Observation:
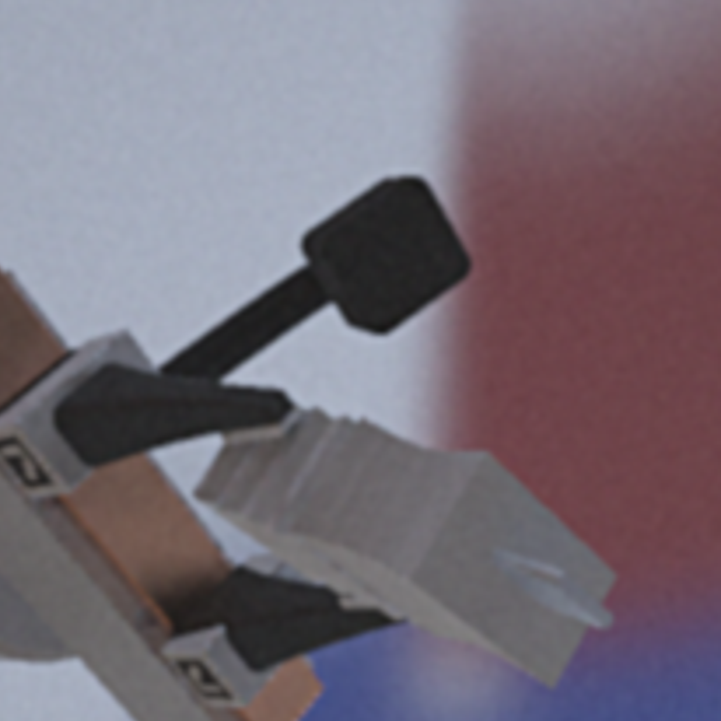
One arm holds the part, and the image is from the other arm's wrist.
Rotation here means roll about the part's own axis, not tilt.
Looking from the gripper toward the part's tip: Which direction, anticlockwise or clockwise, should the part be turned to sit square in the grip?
anticlockwise
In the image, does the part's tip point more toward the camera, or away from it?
toward
